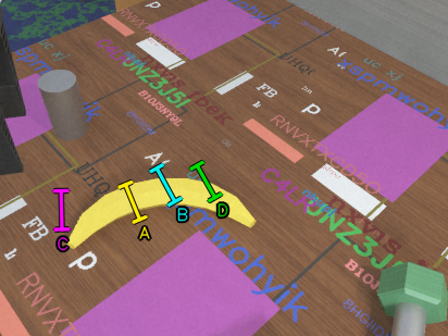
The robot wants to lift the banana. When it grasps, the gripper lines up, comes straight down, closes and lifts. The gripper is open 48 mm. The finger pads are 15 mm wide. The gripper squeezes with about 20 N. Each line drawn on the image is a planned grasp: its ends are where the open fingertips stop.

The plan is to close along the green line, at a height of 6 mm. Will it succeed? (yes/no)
no
